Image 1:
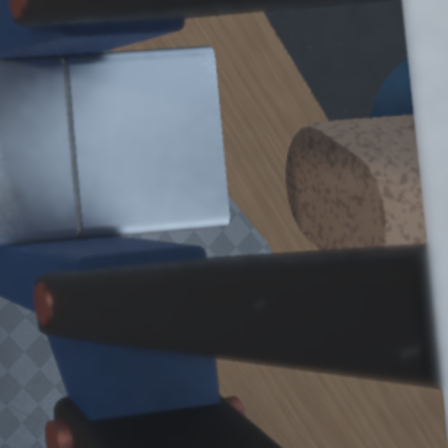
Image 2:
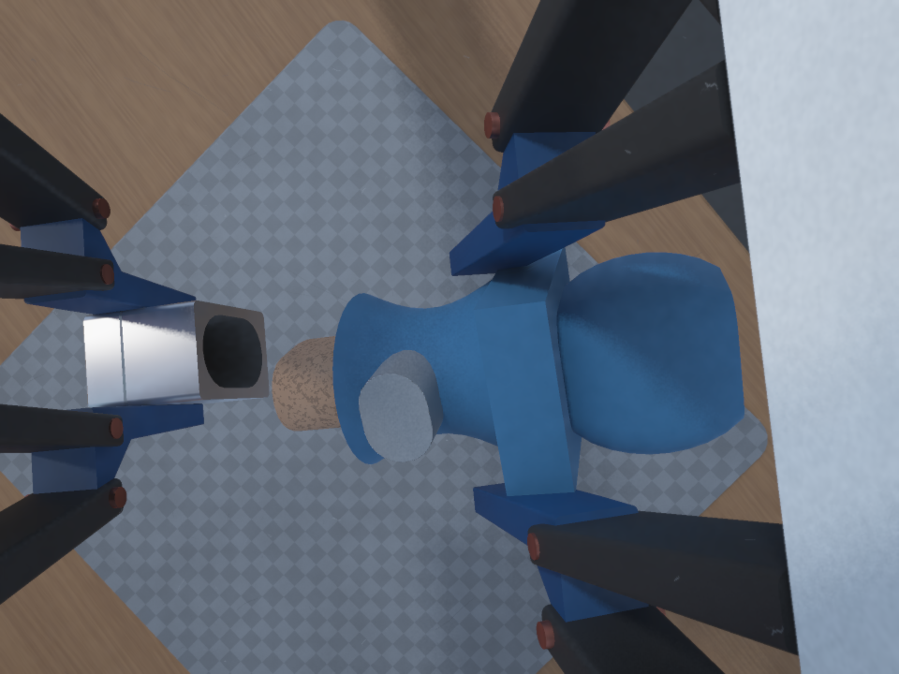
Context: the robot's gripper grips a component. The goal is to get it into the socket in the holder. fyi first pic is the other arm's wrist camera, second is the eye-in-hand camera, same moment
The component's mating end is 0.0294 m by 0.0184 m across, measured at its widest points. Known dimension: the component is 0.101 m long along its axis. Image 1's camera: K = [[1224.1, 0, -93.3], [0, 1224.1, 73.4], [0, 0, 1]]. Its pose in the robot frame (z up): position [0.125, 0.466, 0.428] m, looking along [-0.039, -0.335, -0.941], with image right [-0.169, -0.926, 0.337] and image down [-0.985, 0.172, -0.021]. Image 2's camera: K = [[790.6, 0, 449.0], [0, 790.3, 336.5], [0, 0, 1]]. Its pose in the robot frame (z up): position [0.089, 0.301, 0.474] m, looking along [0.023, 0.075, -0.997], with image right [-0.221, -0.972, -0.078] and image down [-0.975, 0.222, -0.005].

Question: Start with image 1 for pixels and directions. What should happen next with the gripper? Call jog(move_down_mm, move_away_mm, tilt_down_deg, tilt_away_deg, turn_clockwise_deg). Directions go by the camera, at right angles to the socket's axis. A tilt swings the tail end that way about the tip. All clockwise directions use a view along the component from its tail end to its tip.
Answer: jog(-10.6, 6.5, 0, 0, 22)

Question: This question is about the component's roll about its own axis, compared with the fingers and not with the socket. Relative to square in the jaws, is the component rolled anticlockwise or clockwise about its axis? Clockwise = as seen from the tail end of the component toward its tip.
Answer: Anticlockwise
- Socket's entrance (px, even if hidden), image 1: (171, 139)
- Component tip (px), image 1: (331, 200)
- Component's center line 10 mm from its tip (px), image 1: (395, 194)
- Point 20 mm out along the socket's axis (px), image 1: (298, 129)
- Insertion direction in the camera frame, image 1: [-0.98, 0.06, -0.17]
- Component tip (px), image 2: (297, 384)
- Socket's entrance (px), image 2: (234, 352)
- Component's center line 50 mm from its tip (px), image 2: (496, 363)
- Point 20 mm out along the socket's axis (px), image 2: (304, 344)
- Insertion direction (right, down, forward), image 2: [-0.96, 0.11, 0.25]
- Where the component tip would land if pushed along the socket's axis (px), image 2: (223, 392)
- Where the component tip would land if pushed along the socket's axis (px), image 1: (196, 211)
